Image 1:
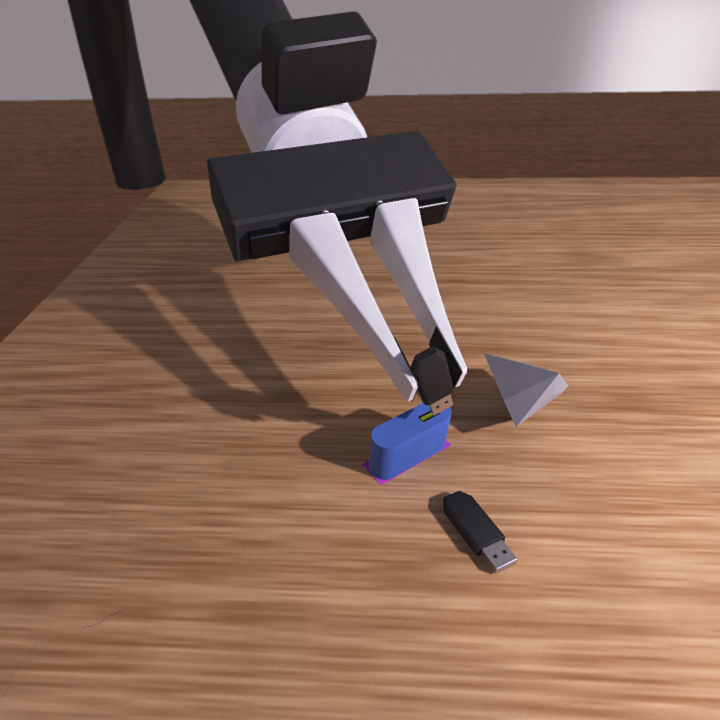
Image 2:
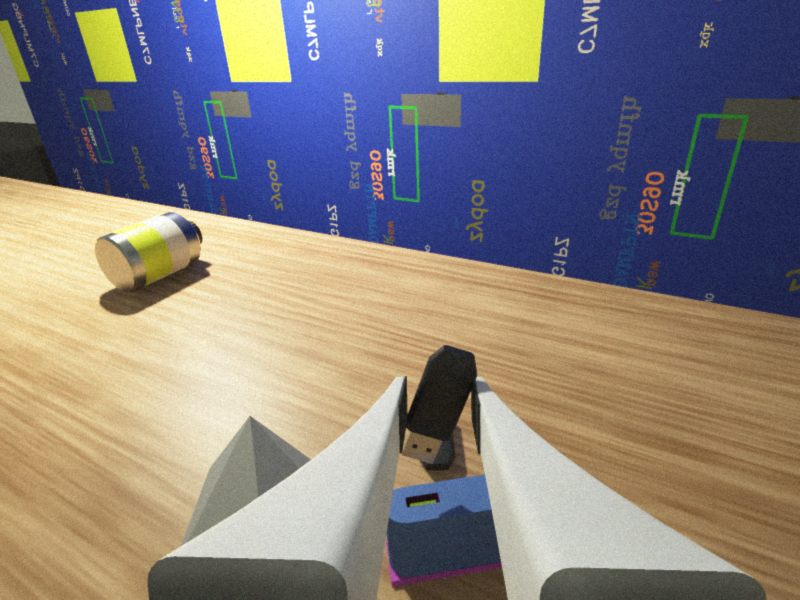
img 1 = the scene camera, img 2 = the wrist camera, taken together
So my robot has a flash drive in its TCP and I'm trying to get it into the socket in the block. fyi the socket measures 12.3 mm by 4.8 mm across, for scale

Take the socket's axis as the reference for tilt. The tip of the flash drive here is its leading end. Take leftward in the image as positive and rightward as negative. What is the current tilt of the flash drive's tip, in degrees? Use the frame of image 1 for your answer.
-15°
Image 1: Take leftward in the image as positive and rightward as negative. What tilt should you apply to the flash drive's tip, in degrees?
15°
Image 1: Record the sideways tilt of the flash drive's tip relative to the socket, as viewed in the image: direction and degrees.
Right, 15°
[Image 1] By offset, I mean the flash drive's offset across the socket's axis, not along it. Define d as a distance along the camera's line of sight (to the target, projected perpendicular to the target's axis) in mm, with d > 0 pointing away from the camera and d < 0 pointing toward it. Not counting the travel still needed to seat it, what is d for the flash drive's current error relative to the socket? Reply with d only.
-5
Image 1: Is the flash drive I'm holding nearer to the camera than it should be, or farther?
It's nearer than it should be.
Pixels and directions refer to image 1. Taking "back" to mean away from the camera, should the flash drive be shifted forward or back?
back
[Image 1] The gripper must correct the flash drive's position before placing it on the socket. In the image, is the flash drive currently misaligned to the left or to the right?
To the right
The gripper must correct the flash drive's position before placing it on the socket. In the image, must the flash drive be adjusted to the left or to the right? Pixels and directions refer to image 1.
To the left
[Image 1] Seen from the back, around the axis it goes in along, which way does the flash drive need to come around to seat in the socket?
Counterclockwise
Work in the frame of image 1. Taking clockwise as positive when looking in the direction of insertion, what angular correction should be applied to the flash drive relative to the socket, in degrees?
-12°
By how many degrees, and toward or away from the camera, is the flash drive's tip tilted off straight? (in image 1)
14 degrees, away from the camera.
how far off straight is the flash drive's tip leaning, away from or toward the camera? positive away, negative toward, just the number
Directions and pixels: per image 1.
+14°
